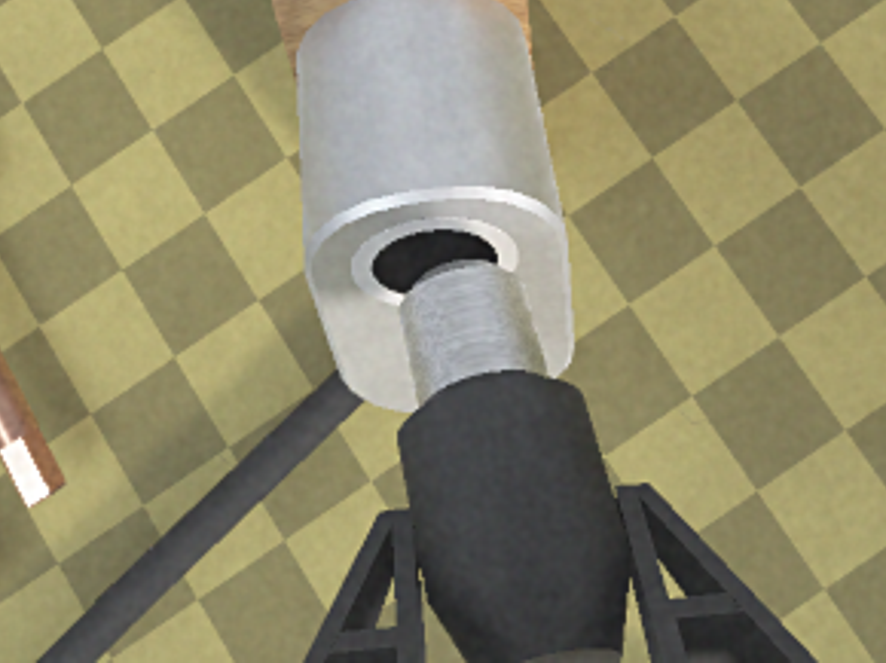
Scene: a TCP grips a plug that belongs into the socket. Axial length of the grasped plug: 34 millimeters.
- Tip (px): (457, 283)
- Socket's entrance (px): (434, 263)
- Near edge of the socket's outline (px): (430, 229)
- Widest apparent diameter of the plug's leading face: 88 px
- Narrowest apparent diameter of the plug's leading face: 43 px
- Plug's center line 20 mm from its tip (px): (507, 489)
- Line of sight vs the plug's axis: 62°
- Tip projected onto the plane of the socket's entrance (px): (452, 250)
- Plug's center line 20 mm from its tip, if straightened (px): (484, 490)
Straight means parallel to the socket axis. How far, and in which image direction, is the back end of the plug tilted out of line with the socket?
6° to the right
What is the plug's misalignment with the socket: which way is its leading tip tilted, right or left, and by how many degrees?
Left, 6 degrees
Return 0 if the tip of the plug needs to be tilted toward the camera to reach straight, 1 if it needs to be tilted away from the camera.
1
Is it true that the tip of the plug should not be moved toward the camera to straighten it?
Yes
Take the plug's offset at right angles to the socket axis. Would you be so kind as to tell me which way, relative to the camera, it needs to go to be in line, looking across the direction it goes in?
Away from the camera
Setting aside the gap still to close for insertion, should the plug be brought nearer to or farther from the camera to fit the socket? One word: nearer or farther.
farther
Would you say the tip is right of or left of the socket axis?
Right
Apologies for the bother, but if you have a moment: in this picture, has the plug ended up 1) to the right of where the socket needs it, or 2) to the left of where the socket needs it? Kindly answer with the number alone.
1
